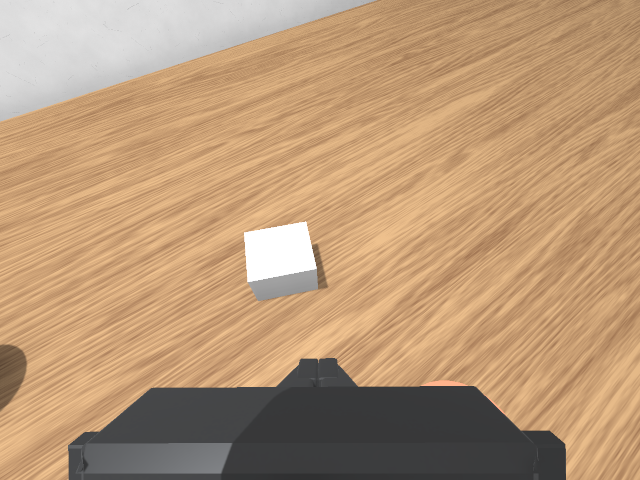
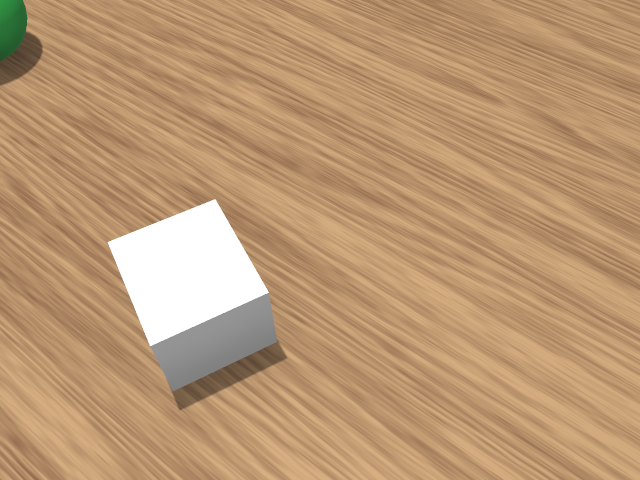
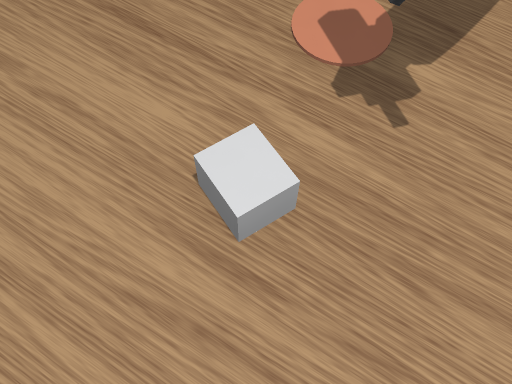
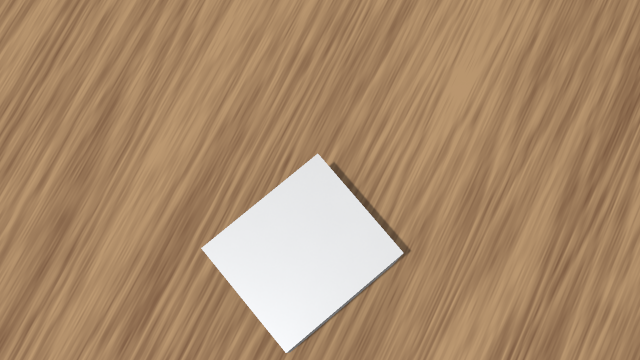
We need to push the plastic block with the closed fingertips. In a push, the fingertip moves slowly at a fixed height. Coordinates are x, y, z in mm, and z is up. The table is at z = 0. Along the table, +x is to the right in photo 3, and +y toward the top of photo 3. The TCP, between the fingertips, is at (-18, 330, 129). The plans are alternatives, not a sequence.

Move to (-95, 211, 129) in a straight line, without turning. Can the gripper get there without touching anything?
Yes.

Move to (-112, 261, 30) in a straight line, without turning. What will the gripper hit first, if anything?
The plastic block

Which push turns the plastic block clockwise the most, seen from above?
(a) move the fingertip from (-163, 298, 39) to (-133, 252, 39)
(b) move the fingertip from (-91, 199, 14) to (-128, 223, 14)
(b)

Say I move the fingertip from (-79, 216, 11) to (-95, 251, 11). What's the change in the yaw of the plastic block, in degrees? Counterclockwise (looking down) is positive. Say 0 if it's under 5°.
32

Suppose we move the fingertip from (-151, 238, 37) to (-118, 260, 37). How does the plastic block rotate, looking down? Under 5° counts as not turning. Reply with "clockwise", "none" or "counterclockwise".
clockwise

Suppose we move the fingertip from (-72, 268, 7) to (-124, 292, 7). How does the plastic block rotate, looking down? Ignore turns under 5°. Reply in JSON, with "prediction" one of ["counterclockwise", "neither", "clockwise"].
{"prediction": "counterclockwise"}

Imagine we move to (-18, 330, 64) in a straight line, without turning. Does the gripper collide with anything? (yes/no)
no

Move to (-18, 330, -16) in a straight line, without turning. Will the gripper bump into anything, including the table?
Yes.
